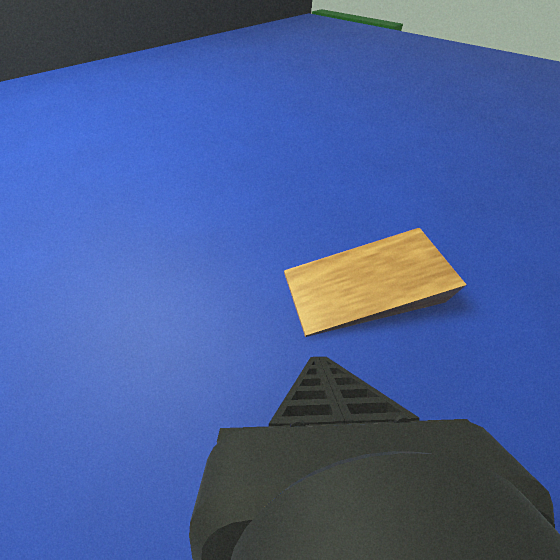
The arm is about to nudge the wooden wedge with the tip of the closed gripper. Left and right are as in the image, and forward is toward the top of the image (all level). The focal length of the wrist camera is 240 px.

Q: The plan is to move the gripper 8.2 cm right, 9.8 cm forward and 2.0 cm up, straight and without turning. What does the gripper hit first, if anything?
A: The wooden wedge
